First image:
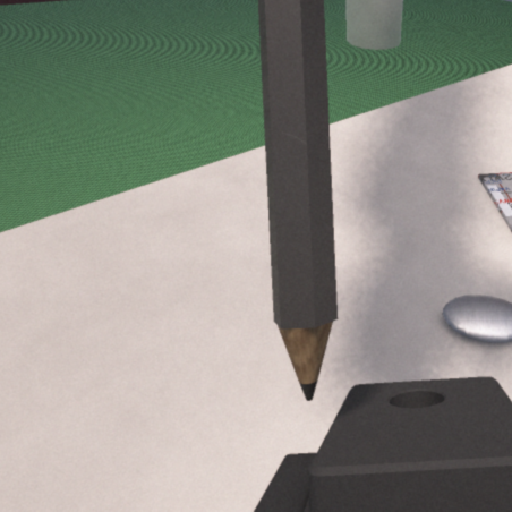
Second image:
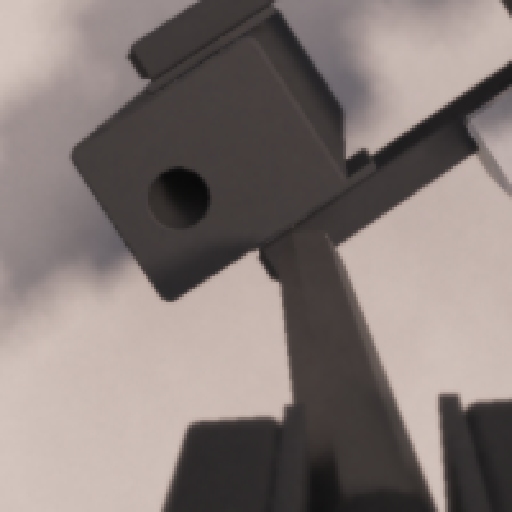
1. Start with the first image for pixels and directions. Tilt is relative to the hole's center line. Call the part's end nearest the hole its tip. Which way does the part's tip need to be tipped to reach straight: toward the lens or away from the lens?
Toward the lens, by 8°.
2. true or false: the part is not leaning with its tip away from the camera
false
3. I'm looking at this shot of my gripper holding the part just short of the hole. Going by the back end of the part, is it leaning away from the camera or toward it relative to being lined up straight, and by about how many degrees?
Toward the camera, 8°
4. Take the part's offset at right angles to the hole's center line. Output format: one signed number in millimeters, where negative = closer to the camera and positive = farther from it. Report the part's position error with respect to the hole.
-12.9
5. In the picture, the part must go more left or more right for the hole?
More right
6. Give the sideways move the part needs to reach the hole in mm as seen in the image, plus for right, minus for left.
+17.6 mm
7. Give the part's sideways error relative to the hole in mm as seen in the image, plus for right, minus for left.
-17.6 mm
